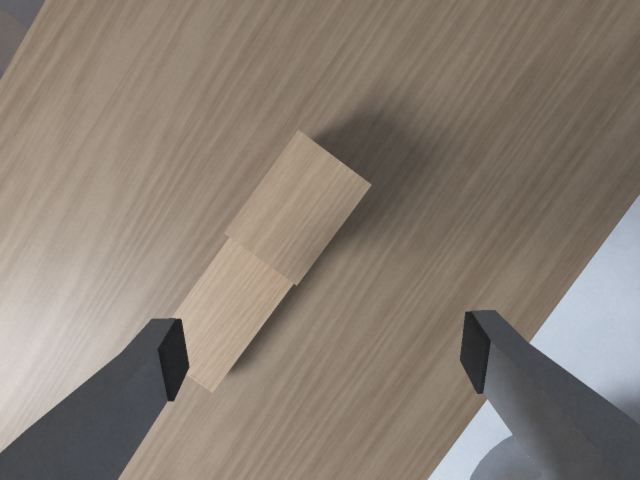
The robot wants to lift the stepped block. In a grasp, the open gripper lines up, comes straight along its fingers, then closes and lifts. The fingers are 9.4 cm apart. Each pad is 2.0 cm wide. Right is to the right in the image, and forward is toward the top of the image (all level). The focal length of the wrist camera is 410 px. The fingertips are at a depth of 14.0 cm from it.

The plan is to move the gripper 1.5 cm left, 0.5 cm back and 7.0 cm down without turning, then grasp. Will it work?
No

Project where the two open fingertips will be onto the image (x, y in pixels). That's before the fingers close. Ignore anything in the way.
(202, 303) and (385, 298)
